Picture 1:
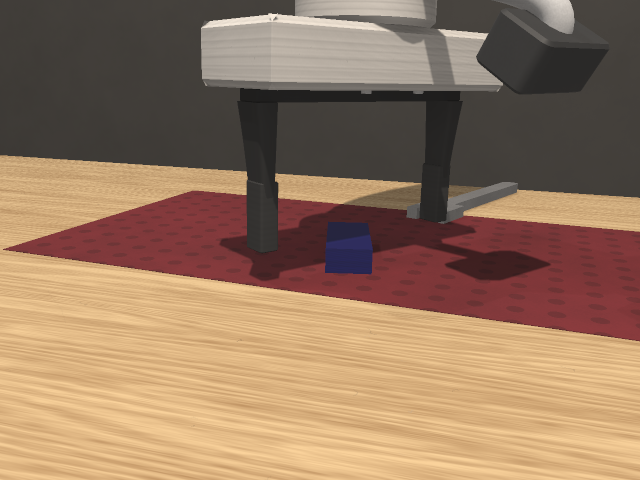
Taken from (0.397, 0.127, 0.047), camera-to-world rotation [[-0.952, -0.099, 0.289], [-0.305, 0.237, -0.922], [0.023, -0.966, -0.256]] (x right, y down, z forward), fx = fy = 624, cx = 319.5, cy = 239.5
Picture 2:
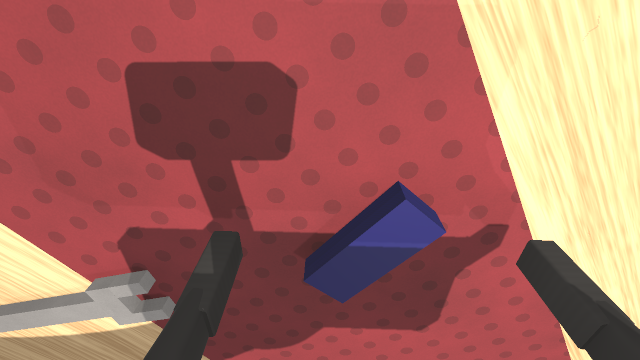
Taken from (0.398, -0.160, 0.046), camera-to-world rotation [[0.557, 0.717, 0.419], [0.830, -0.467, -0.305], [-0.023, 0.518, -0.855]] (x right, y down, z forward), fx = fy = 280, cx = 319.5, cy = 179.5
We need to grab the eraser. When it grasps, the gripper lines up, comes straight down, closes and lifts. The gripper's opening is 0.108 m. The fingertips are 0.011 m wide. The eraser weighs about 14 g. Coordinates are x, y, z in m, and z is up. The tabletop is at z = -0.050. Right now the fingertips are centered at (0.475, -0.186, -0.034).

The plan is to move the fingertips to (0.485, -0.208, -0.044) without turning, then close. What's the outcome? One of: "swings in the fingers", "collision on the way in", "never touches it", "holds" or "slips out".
holds

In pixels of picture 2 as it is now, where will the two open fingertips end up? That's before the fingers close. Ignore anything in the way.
(226, 261) and (462, 268)
